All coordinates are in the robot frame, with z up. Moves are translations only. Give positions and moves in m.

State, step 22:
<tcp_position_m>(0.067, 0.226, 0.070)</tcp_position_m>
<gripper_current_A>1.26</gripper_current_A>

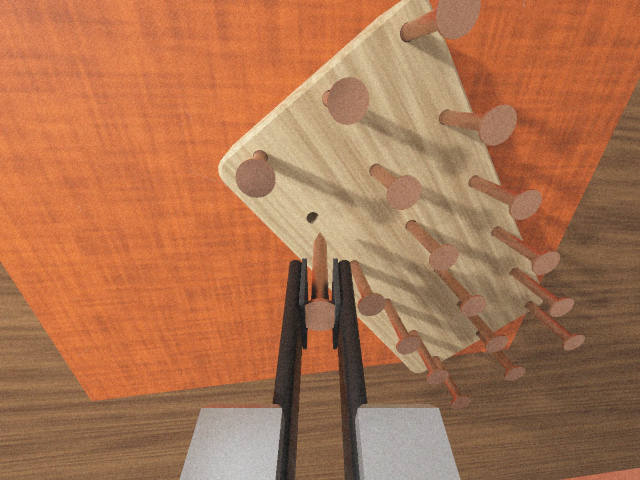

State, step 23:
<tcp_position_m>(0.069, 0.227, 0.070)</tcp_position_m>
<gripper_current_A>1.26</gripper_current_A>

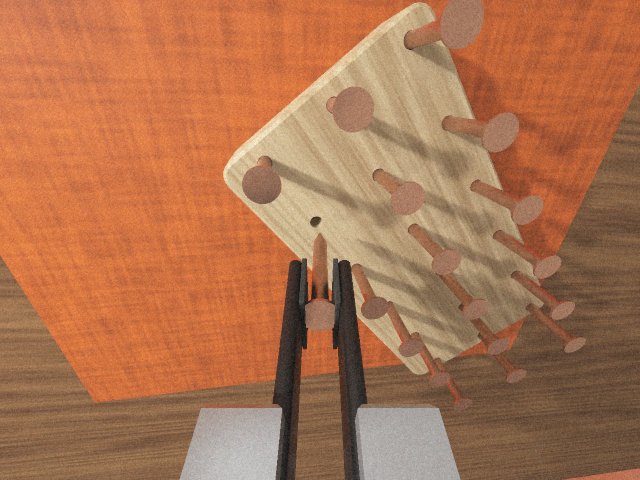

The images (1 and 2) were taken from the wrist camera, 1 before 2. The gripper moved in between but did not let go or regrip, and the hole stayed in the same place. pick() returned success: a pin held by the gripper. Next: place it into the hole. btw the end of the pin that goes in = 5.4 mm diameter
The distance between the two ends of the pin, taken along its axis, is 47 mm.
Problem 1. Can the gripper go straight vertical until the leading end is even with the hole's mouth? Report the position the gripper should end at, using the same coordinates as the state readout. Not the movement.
(0.069, 0.227, 0.059)
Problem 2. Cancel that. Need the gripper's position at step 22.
(0.067, 0.226, 0.070)
